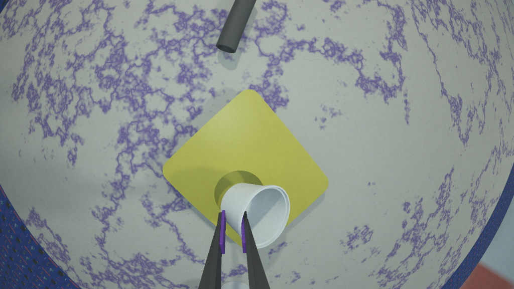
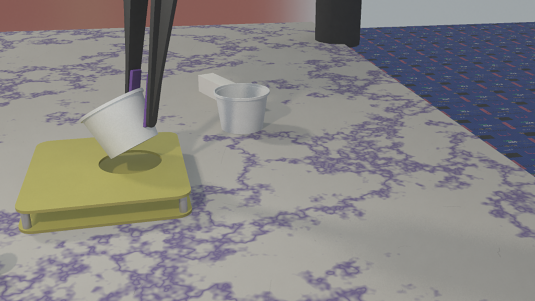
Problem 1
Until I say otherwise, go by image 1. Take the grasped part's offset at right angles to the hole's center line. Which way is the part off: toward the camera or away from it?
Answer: Away from the camera, 4.3 mm.
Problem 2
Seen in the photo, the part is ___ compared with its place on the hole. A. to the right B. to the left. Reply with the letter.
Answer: B
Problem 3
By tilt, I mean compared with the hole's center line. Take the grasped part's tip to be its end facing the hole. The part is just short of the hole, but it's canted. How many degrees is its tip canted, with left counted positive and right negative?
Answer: +31°
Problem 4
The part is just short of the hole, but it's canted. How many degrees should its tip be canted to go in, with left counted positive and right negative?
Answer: -31°
